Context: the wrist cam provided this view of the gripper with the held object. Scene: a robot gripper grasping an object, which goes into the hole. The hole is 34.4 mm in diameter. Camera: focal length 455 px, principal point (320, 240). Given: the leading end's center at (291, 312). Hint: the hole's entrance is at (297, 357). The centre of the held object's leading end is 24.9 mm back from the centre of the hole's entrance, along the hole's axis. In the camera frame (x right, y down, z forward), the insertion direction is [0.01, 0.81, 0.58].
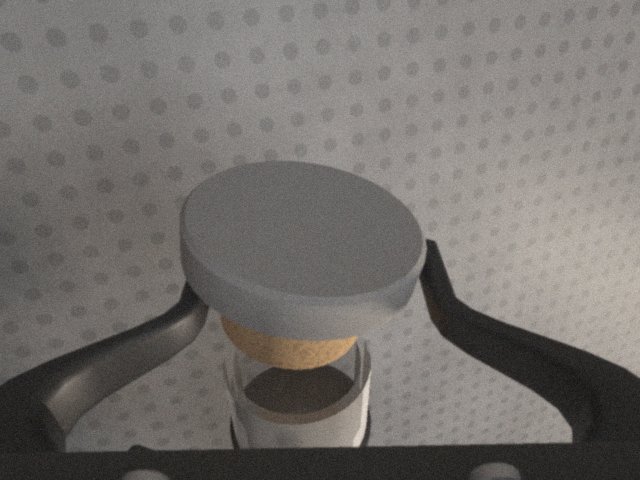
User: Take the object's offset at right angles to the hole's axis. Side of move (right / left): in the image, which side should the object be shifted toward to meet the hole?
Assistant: Right

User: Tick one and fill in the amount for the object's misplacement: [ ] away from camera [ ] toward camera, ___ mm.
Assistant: Toward camera, 7.9 mm

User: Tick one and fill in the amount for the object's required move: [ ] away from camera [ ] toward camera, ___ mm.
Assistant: Away from camera, 7.9 mm

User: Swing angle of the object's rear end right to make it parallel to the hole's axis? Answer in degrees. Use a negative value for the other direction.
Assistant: -9.3

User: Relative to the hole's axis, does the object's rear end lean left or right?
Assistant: Right
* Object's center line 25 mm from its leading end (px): (306, 220)
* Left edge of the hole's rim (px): (233, 362)
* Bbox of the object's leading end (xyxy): [220, 267, 359, 369]
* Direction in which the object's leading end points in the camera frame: [-0.15, 0.80, 0.58]
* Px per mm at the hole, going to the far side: 2.9
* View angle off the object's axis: 45.1°
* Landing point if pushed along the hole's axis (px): (295, 382)
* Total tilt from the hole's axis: 9.4°
